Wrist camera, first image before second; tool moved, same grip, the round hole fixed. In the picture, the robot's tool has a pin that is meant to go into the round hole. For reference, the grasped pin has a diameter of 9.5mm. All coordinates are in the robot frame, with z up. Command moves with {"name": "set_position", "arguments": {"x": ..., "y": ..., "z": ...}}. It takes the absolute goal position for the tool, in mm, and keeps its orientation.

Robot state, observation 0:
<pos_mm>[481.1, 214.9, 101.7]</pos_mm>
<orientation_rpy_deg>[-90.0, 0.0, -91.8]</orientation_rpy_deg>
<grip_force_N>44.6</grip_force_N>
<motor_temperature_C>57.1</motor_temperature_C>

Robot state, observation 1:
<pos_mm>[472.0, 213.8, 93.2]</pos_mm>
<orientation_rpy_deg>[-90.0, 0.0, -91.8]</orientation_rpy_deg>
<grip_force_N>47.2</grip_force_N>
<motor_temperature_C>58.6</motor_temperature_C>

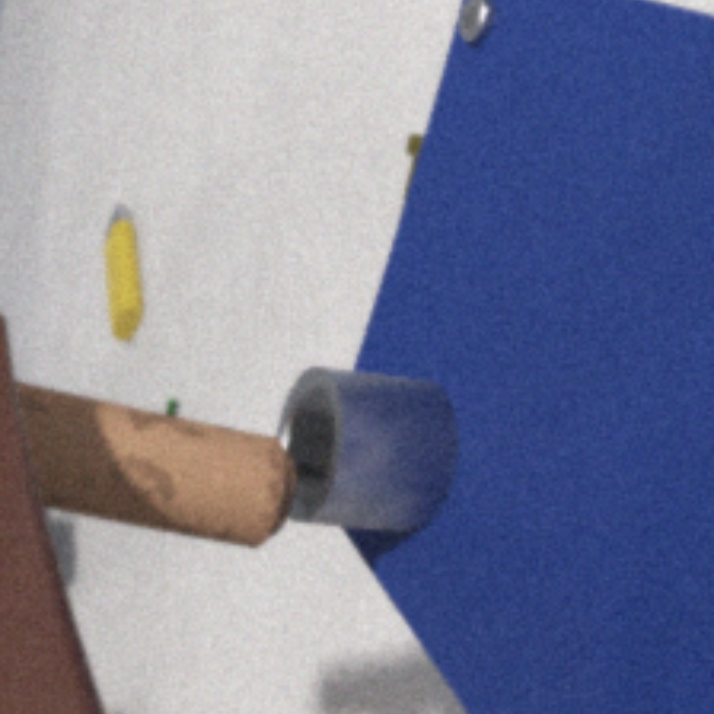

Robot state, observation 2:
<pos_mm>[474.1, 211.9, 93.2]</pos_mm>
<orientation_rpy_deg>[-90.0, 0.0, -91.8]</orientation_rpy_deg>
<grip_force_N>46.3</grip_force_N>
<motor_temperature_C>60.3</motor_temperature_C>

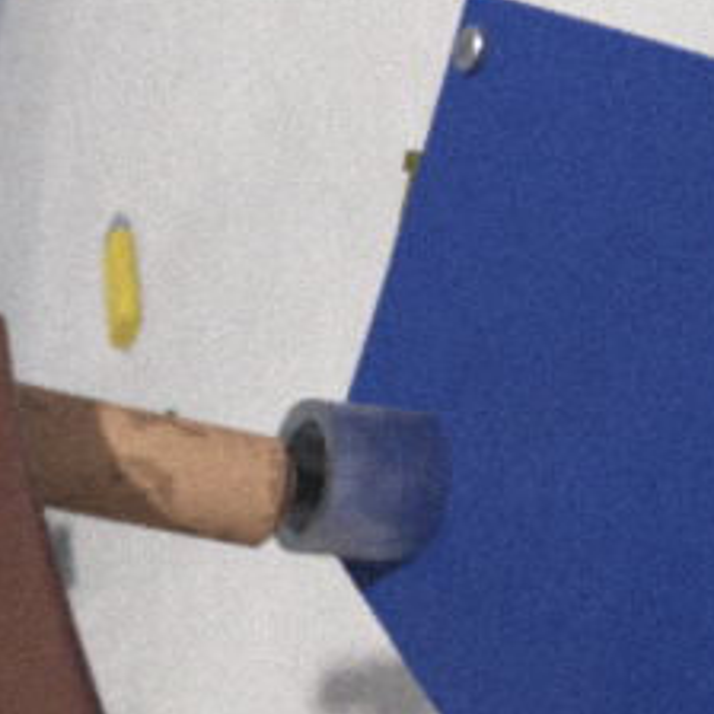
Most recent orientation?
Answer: [-90.0, 0.0, -91.8]
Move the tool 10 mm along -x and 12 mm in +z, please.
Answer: {"name": "set_position", "arguments": {"x": 464.1, "y": 211.9, "z": 105.2}}
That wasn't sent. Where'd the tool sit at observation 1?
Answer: [472.0, 213.8, 93.2]
